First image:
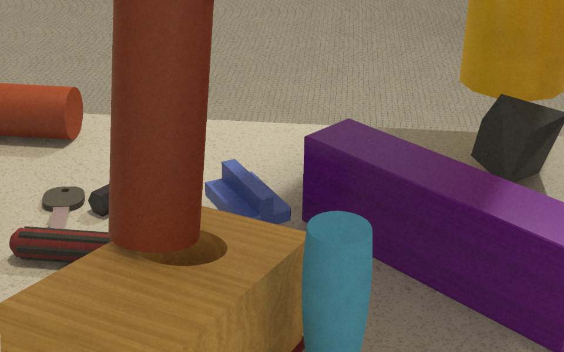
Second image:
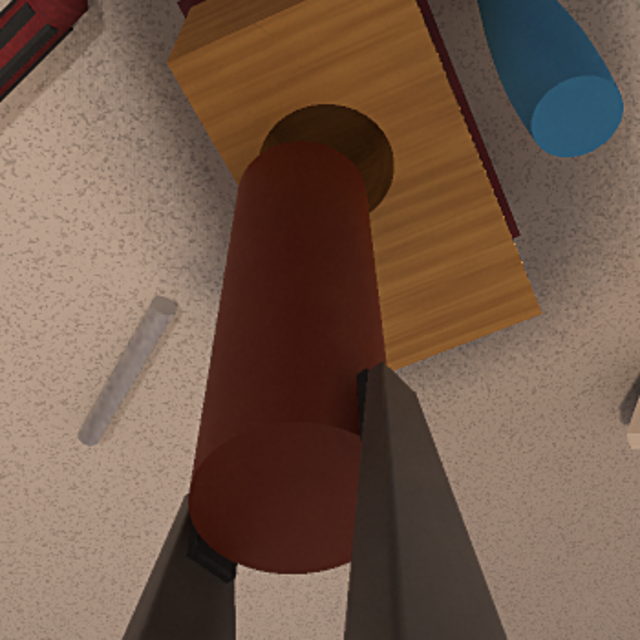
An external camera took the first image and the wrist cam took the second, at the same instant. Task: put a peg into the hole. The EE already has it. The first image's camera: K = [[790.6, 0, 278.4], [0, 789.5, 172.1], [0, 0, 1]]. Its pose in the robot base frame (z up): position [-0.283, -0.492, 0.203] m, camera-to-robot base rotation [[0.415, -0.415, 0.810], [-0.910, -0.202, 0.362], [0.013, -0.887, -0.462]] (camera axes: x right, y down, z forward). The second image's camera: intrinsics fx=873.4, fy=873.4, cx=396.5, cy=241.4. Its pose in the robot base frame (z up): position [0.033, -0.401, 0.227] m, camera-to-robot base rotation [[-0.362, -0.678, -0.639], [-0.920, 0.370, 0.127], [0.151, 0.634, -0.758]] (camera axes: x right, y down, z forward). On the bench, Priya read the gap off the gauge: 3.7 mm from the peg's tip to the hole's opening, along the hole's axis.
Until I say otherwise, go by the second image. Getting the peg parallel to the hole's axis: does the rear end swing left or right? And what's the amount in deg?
0 degrees

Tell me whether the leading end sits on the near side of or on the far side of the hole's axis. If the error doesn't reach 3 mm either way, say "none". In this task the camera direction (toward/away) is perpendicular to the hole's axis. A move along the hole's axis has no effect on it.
far side

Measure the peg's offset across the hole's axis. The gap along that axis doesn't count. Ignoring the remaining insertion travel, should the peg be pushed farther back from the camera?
No.

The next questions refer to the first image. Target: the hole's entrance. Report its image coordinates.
[180, 245]

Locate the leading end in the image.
[154, 234]

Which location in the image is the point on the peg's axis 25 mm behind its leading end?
[157, 166]

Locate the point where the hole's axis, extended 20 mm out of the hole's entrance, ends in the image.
[183, 192]

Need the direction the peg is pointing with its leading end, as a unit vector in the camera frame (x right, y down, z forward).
[-0.09, 0.95, 0.31]

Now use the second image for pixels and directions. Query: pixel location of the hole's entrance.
[326, 167]

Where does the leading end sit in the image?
[302, 200]

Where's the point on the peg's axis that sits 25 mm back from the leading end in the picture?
[301, 253]

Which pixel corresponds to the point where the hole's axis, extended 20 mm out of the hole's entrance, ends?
[328, 206]

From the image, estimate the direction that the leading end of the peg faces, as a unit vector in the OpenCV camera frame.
[-0.08, -0.50, 0.86]

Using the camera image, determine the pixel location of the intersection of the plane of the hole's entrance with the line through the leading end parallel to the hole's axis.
[302, 193]

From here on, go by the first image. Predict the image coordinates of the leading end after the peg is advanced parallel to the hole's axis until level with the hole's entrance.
[153, 243]
